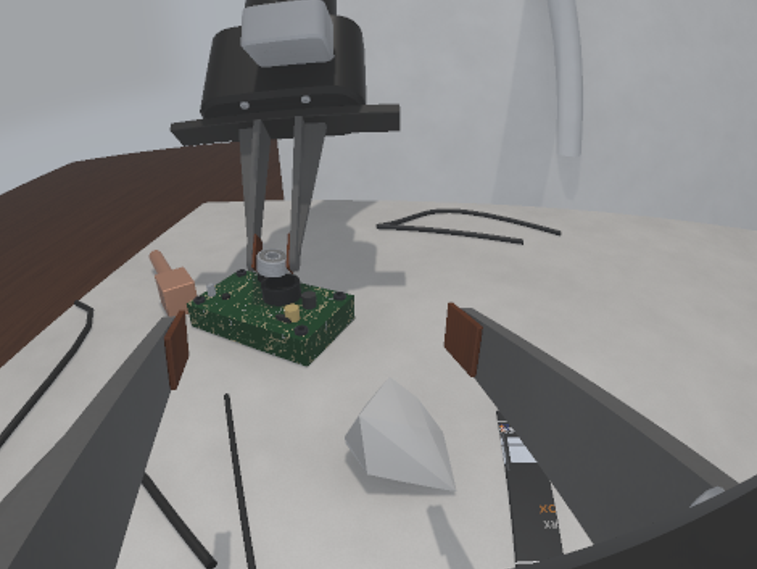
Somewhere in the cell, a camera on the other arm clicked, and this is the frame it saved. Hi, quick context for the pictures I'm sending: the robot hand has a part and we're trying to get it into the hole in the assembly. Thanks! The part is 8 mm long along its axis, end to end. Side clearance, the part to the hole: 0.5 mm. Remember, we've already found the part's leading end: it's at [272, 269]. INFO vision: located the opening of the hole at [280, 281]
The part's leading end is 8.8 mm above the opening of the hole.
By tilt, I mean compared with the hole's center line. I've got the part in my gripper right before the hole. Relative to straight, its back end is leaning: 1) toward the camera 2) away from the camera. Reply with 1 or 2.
1
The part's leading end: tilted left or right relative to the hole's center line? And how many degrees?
Left, 8 degrees
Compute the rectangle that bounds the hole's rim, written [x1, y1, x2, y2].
[264, 273, 296, 288]
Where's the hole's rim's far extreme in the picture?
[279, 274]
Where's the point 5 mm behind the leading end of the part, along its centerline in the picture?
[272, 260]
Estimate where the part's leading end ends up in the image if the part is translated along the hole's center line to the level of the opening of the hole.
[274, 284]
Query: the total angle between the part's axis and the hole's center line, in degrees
9 degrees
